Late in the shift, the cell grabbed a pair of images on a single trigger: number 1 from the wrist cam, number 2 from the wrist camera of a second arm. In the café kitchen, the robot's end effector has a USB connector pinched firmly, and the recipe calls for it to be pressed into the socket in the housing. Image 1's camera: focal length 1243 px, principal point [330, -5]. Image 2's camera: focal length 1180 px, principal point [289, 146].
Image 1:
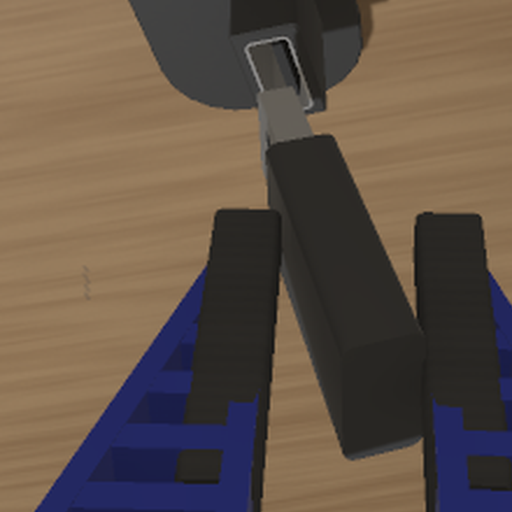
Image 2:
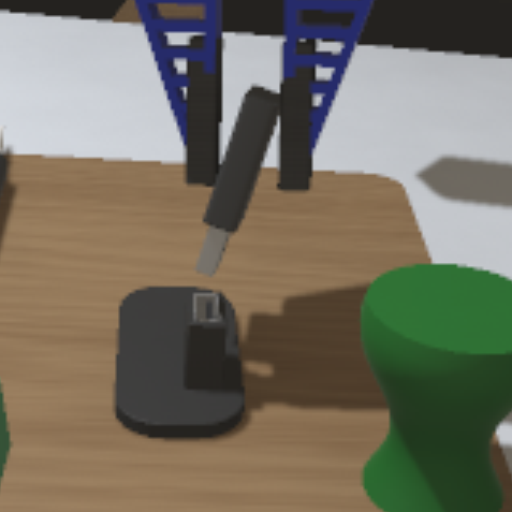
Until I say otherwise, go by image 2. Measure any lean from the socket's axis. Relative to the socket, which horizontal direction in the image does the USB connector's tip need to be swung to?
Right
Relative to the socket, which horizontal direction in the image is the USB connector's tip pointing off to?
Left
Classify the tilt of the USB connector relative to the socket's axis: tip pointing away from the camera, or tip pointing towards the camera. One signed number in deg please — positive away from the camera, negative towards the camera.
-6
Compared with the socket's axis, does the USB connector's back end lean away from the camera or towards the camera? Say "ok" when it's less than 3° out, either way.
away
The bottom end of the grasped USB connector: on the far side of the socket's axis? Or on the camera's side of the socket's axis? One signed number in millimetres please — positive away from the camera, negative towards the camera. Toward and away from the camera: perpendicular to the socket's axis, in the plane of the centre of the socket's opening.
1.3
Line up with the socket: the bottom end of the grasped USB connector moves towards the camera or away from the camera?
towards
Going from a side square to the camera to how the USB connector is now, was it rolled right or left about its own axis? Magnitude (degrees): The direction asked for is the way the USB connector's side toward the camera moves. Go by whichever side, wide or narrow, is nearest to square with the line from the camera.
Can't tell exactly from this view: somewhere between 8° left and 22° right. A closer look or another angle would help.
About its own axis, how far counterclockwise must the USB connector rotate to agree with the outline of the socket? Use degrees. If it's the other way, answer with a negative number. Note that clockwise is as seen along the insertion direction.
14
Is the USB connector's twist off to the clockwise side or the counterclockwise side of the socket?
clockwise
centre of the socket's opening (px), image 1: [279, 76]
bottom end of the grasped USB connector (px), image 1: [276, 127]
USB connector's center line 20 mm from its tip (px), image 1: [319, 235]
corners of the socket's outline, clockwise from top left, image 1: [246, 46], [286, 38], [311, 106], [273, 113]
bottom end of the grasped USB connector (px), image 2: [207, 266]
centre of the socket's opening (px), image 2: [206, 307]
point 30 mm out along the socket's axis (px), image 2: [213, 191]
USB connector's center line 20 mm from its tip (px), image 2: [234, 188]
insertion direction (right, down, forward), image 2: [-0.08, 0.93, 0.35]
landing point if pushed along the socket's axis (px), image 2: [205, 304]
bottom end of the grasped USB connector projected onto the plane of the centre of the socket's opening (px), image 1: [275, 70]
